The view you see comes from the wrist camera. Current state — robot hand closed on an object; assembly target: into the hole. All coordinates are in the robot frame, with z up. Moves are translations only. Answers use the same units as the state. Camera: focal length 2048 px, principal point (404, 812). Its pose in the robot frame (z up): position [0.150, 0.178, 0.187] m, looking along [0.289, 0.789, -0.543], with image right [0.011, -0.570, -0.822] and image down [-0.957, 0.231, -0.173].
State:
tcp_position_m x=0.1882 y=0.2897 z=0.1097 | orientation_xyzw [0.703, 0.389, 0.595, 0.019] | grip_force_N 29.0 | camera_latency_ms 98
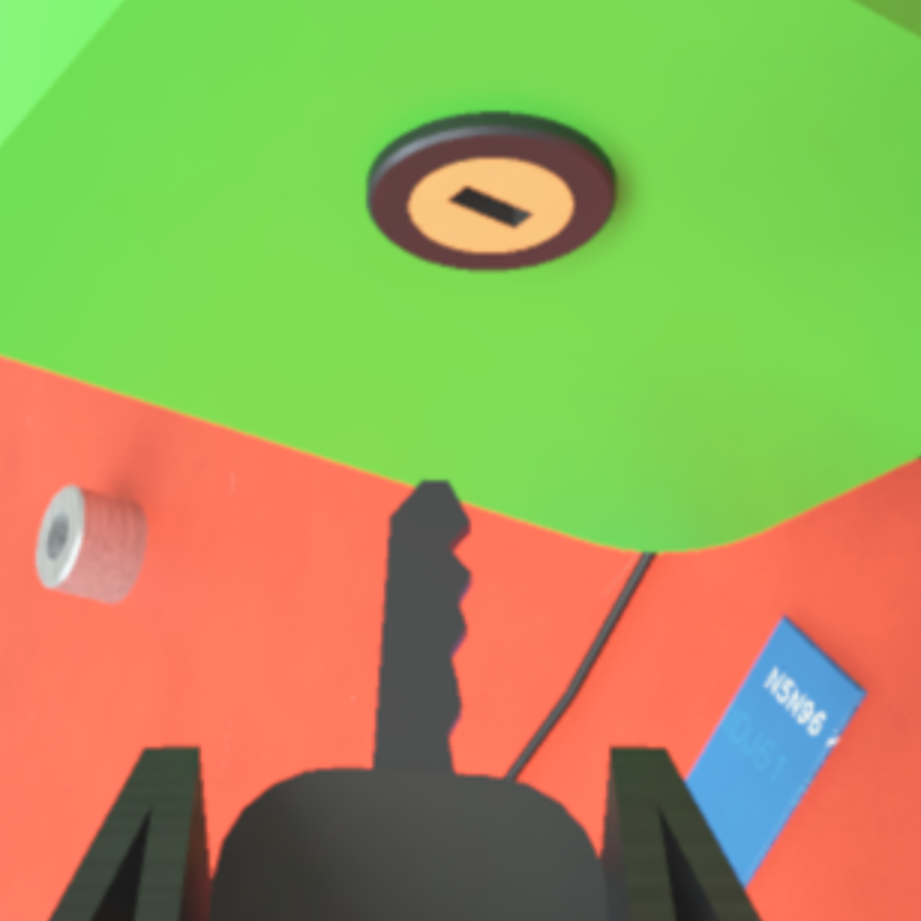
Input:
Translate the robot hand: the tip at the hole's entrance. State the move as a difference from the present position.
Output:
x=0.0234 y=-0.0018 z=-0.0037

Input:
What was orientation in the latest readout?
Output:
[0.703, 0.389, 0.595, 0.019]
